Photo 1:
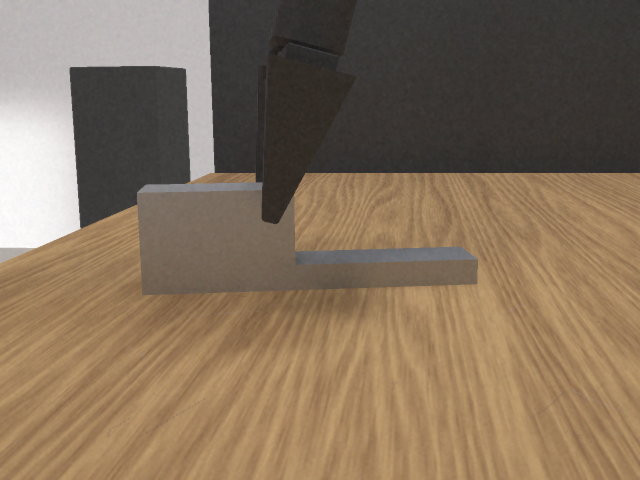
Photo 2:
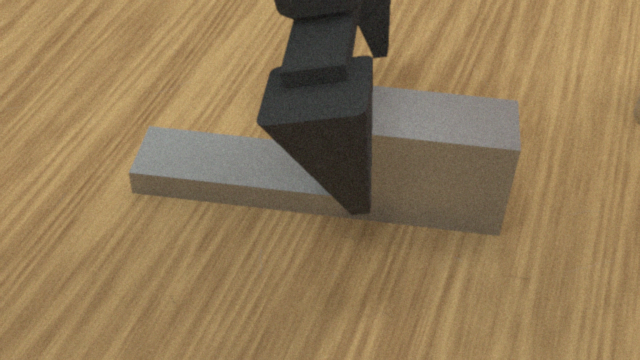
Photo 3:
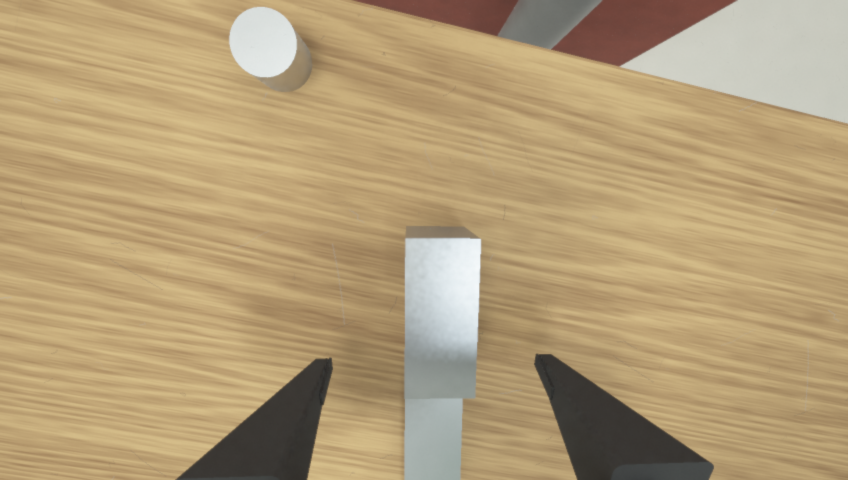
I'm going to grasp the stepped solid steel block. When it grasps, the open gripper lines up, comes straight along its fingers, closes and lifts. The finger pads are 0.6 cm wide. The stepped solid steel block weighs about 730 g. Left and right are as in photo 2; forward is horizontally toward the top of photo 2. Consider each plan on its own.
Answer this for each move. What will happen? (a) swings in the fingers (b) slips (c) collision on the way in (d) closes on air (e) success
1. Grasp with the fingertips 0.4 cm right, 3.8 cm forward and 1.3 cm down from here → c
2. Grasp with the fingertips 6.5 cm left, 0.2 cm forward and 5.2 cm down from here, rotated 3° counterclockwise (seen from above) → c
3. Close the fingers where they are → e
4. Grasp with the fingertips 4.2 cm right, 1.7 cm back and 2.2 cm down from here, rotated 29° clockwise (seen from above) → a
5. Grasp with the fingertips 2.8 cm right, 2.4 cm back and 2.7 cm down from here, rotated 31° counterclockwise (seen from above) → c
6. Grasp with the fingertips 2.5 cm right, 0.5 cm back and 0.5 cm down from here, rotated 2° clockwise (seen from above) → e
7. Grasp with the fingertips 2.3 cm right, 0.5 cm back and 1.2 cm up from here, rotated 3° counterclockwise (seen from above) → d
